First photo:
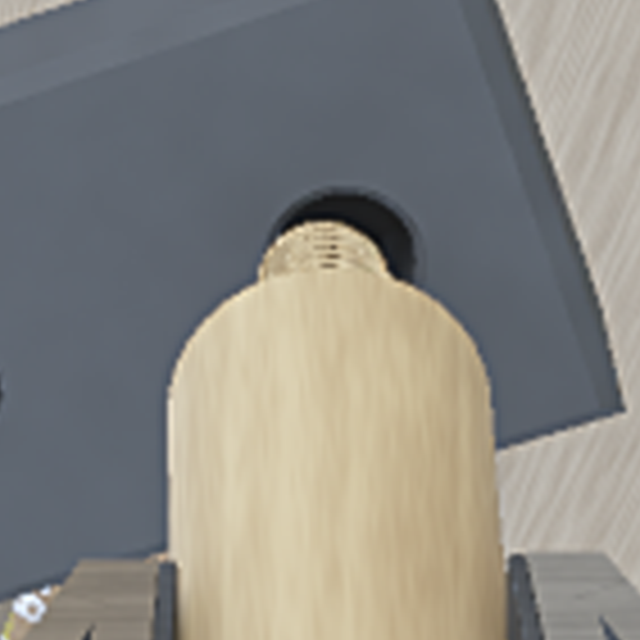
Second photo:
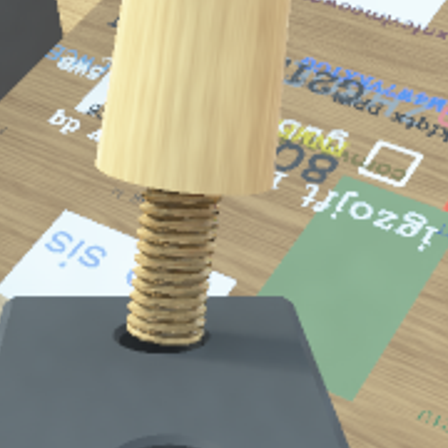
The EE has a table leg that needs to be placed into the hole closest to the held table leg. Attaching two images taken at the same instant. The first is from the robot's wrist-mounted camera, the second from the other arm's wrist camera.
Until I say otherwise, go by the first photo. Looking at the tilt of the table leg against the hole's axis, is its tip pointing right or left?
Left
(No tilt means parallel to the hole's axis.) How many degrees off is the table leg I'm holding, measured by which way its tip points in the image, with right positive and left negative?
-4°
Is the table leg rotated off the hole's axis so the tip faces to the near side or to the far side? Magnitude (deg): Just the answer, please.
5 degrees to the near side
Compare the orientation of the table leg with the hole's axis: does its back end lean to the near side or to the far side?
Far side
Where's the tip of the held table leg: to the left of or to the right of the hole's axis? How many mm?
1.6 mm left
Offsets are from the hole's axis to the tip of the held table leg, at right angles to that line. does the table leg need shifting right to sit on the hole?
yes
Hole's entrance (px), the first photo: (345, 263)
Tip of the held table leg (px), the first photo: (322, 279)
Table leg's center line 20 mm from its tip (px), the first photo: (329, 412)
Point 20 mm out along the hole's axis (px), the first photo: (335, 368)
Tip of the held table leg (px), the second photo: (164, 332)
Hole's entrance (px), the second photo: (161, 335)
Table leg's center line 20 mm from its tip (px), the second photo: (184, 175)
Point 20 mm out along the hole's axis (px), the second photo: (163, 181)
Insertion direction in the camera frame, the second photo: [0.00, 0.94, 0.35]
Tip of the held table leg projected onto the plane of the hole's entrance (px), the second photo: (164, 340)
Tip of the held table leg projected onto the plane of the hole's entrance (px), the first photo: (323, 274)
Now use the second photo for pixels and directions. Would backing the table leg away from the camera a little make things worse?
No
